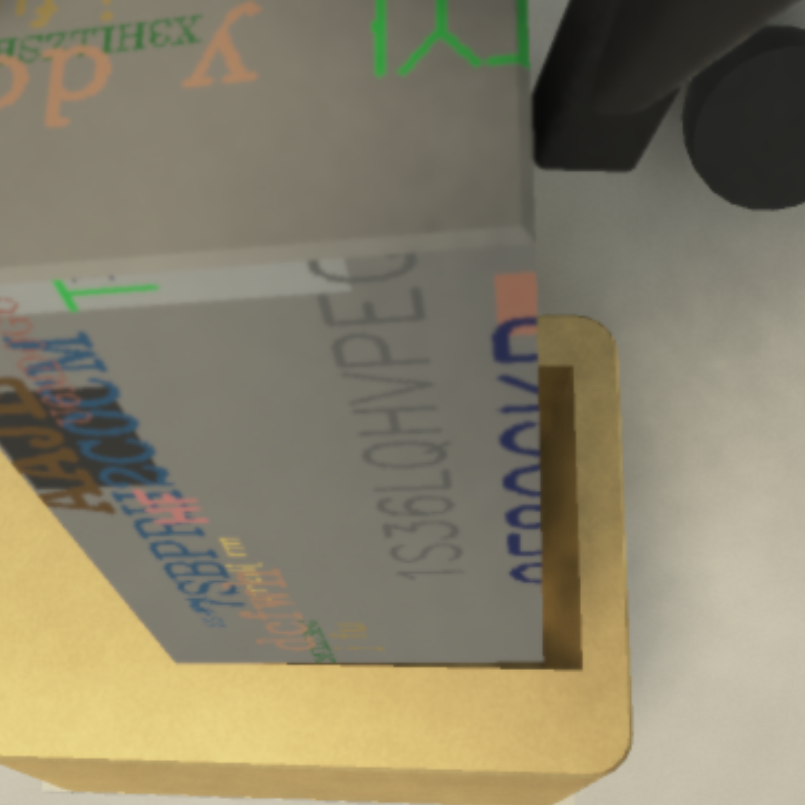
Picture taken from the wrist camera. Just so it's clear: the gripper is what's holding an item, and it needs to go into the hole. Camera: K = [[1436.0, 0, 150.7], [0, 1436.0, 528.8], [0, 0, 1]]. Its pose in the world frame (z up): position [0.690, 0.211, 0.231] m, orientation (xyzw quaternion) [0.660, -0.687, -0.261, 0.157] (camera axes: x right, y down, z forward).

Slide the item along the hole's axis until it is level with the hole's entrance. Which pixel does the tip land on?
[358, 548]

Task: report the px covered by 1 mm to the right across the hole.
7.2

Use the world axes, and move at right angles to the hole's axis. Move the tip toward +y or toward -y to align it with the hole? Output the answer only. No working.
-y

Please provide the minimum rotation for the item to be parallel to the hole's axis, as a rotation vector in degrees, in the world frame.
[4, -7, -5]

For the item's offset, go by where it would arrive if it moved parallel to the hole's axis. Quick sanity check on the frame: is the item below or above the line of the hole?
Below

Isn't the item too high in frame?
No

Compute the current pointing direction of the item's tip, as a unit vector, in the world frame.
[-0.83, -0.11, -0.55]

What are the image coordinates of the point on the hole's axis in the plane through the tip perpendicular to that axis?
[424, 456]

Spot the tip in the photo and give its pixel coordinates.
[357, 496]

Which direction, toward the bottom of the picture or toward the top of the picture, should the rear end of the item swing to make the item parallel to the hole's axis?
down

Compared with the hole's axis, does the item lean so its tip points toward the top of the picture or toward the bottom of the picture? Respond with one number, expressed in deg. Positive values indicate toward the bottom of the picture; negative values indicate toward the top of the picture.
7.4

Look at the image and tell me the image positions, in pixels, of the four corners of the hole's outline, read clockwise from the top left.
[265, 368], [573, 365], [582, 670], [257, 663]

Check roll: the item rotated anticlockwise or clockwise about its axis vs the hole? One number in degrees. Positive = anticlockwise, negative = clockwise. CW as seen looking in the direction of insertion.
0.0

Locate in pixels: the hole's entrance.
[417, 512]

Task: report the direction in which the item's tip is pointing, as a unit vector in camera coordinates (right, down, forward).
[0.25, 0.37, 0.90]

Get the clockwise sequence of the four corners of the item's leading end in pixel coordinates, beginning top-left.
[202, 357], [526, 338], [535, 657], [183, 659]

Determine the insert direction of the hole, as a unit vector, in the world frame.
[-0.76, 0.00, -0.66]

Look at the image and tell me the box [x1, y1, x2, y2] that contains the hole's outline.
[257, 365, 582, 670]
